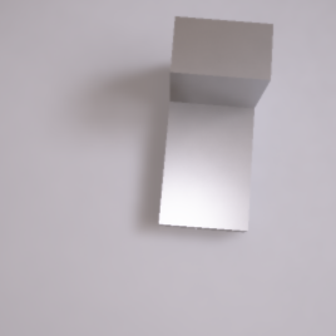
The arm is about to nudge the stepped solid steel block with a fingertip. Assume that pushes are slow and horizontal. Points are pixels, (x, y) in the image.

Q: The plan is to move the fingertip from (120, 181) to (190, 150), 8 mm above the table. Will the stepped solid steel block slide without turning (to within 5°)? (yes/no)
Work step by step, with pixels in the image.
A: In the image, it goes mostly right.
The center of mass is at (212, 107). Projected to the push's height, it's at (210, 114).
The push's line passes below the center of mass.
Pushing right, below the center of mass, turns it counterclockwise.
Answer: no
